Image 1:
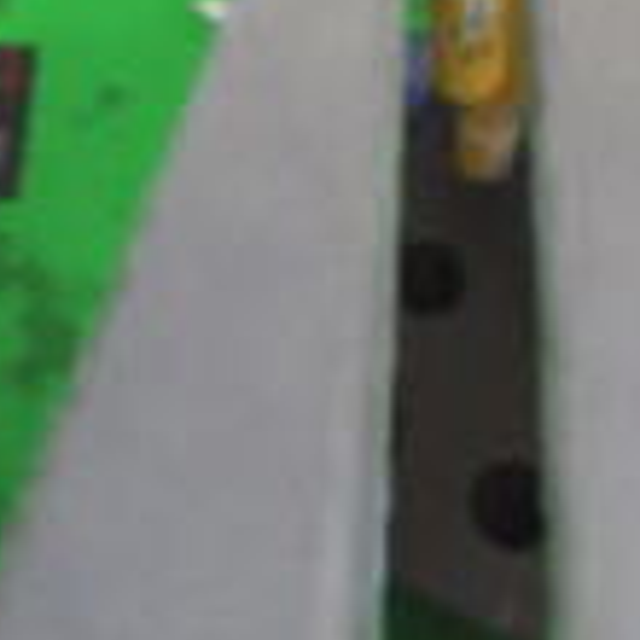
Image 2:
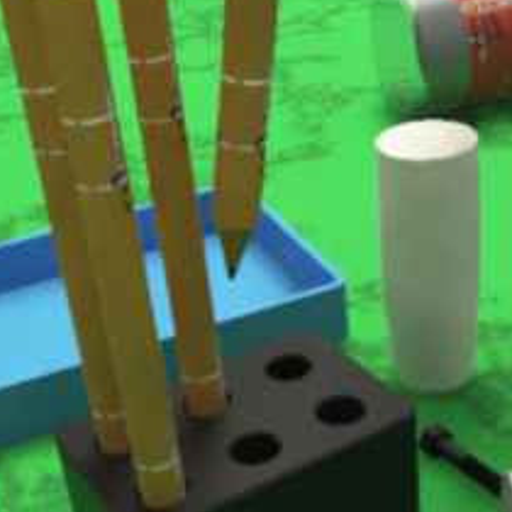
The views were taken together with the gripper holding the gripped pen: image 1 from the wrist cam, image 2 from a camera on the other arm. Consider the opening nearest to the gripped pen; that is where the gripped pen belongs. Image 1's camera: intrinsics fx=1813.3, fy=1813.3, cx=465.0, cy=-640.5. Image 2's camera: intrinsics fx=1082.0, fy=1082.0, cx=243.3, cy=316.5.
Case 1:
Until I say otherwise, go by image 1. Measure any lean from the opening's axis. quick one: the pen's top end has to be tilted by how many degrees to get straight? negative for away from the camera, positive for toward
-9°
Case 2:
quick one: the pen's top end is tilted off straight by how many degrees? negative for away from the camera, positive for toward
+9°
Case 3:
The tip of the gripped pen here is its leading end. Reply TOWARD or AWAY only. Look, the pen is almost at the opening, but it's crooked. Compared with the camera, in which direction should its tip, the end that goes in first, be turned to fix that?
TOWARD
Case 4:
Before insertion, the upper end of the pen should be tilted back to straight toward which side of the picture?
Right
